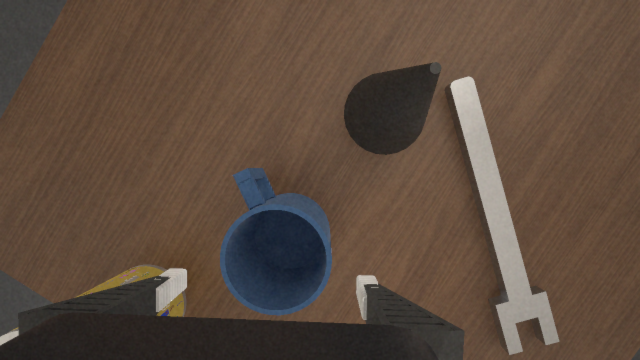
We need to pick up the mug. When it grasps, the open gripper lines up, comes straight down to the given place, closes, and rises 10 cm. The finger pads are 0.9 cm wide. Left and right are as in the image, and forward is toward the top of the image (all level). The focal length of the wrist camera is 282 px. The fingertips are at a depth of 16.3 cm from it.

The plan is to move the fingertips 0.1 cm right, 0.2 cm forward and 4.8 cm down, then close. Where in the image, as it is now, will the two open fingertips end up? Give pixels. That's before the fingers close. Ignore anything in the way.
(219, 251) and (350, 255)

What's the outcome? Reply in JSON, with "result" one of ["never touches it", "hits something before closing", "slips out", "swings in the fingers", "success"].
{"result": "success"}

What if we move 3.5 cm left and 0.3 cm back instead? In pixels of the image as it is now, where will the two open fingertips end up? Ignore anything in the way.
(127, 282) and (295, 289)

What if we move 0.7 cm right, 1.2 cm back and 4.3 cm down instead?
(225, 272) and (358, 276)
